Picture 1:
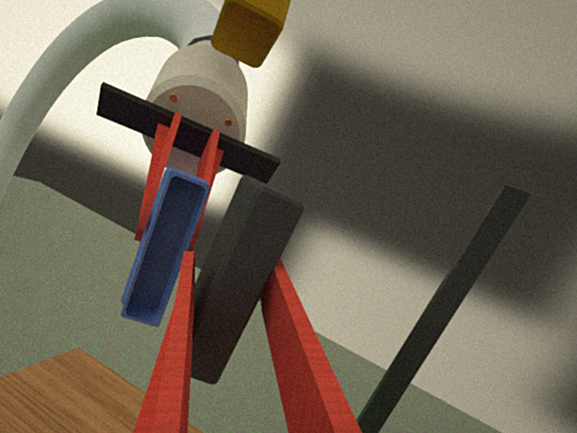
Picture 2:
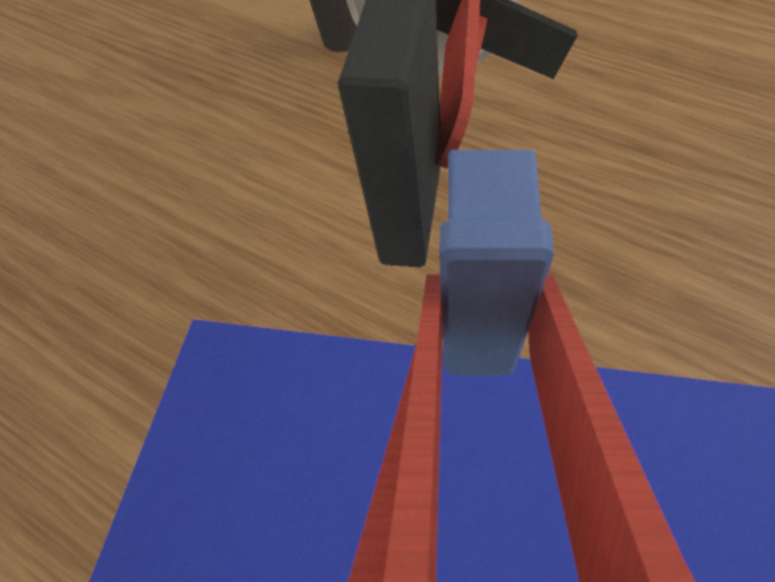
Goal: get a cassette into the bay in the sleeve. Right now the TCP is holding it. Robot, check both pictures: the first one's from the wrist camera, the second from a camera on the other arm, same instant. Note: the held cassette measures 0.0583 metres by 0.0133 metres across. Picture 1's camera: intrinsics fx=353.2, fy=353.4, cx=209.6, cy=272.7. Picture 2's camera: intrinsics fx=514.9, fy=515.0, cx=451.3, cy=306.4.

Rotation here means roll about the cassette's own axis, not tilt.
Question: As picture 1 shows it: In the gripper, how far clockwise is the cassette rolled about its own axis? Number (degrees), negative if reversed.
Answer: 22
